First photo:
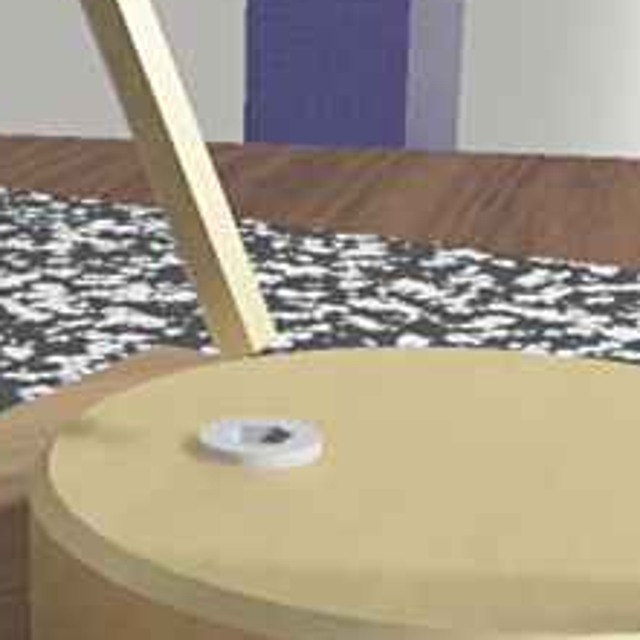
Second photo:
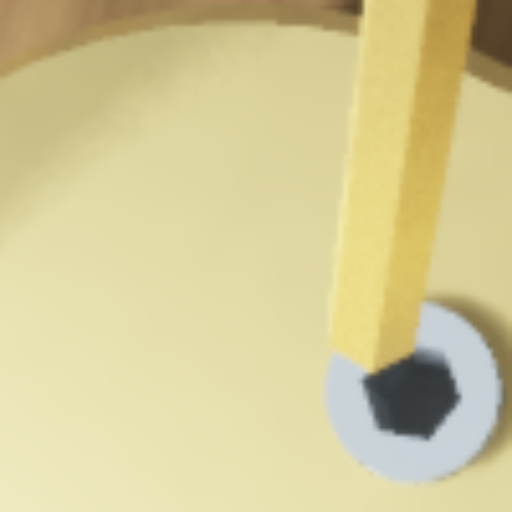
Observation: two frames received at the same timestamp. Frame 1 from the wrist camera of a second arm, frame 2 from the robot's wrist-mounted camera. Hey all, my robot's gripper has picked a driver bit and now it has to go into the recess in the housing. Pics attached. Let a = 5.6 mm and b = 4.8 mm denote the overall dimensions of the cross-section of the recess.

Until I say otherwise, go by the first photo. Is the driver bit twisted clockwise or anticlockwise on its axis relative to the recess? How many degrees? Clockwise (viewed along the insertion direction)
Clockwise, 18°
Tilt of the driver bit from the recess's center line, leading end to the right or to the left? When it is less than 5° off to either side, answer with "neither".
Right
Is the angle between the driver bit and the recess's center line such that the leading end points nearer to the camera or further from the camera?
Nearer
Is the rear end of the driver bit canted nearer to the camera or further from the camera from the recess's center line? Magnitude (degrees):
Further, 2°
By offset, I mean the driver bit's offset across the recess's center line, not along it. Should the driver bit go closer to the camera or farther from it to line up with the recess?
Farther
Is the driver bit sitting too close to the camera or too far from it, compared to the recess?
Too close
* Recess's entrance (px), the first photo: (259, 434)
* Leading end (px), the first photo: (248, 349)
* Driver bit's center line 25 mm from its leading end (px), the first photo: (128, 39)
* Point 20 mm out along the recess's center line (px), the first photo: (264, 182)
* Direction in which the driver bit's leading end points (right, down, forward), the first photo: [0.37, 0.90, 0.22]
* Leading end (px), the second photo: (371, 330)
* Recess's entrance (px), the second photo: (410, 390)
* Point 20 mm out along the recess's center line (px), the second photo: (321, 315)
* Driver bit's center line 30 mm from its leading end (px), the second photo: (415, 27)
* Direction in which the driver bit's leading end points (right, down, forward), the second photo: [0.05, 0.63, 0.78]
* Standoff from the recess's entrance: 7.4 mm
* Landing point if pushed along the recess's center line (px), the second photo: (402, 356)
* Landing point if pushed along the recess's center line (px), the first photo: (247, 440)
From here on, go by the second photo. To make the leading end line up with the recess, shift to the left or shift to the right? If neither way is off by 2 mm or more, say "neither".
neither
